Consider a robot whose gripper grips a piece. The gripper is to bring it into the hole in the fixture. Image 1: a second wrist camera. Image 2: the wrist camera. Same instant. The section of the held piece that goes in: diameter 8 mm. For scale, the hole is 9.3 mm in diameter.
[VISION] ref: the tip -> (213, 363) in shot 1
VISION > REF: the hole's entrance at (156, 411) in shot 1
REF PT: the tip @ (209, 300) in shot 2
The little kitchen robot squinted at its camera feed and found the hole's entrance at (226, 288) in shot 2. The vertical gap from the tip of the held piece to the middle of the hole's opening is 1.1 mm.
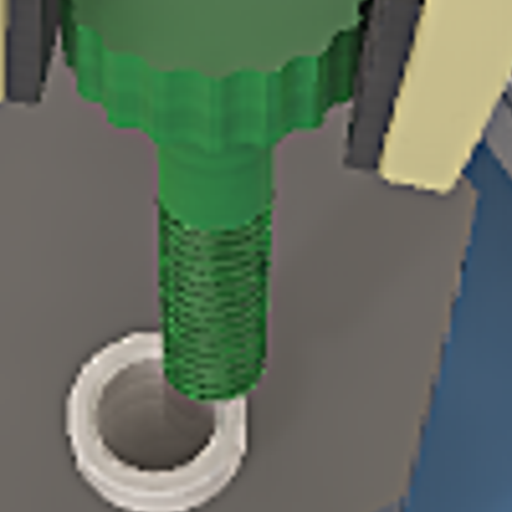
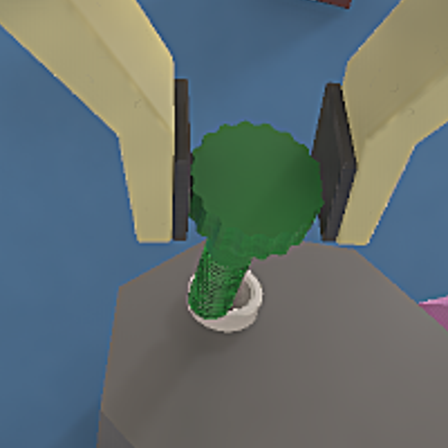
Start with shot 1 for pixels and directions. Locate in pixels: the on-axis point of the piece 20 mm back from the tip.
(215, 181)
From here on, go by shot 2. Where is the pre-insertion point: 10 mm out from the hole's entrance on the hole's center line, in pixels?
(236, 250)
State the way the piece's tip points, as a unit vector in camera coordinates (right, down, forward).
[-0.10, 0.37, 0.92]
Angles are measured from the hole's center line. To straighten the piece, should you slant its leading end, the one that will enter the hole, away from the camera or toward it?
toward
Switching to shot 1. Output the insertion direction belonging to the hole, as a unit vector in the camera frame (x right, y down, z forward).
[0.15, 0.38, 0.91]
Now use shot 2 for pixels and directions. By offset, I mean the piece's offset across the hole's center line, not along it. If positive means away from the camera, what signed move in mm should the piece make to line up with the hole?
+4.9 mm
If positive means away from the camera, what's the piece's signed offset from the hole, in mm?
-4.9 mm
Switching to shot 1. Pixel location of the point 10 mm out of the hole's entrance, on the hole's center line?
(149, 358)
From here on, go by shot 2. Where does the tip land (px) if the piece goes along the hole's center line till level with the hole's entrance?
(208, 304)
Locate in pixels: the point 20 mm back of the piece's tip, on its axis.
(231, 244)
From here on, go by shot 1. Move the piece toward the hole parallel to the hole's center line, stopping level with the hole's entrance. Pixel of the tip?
(213, 369)
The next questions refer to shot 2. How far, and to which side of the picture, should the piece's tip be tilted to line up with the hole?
4° to the right
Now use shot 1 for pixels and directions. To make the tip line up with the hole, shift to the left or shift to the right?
Left
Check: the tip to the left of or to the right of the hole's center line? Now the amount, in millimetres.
Right, 4.6 mm
